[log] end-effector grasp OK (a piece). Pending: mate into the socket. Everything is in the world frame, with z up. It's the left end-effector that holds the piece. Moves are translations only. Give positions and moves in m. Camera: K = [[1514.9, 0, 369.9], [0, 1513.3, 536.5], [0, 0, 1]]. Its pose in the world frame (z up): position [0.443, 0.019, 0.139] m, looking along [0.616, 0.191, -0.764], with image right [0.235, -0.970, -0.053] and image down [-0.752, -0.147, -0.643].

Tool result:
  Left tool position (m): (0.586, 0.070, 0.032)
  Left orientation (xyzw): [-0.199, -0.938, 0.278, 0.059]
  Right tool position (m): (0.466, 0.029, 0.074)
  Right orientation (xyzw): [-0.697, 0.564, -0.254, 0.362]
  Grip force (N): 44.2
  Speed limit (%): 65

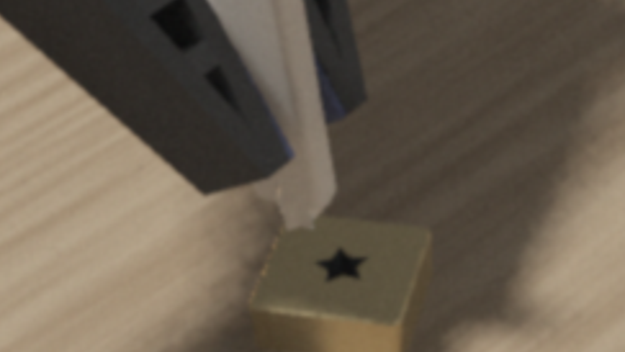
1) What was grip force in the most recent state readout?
44.2 N

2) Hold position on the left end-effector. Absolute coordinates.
(0.586, 0.070, 0.032)
